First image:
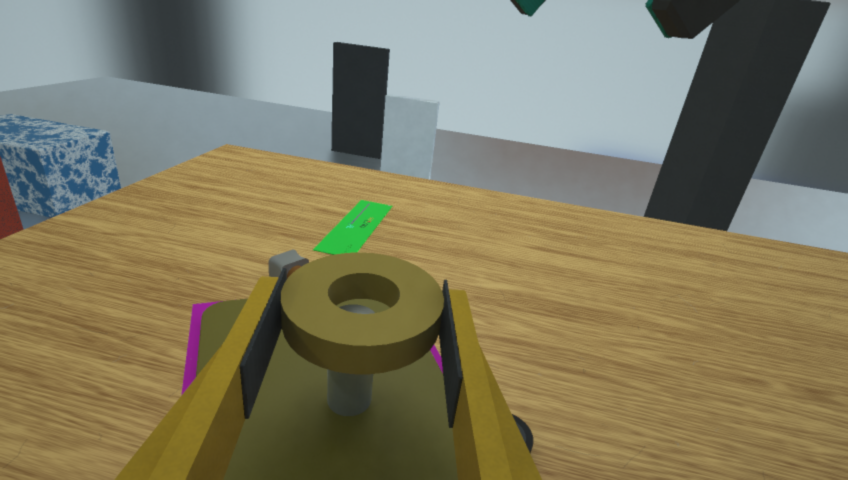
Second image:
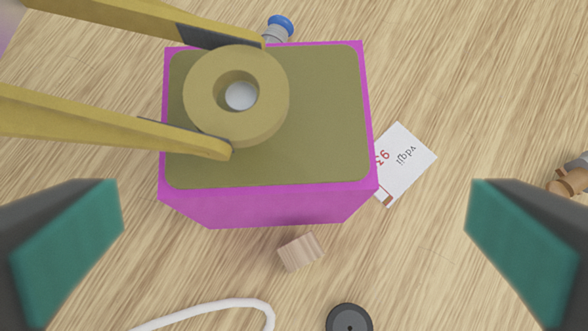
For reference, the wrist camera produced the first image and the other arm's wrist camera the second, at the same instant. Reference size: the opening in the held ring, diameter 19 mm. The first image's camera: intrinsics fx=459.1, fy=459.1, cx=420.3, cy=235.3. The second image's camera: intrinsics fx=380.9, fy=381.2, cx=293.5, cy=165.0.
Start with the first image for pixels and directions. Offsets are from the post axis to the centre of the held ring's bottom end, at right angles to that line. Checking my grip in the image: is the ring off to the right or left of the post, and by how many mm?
Right, 3 mm
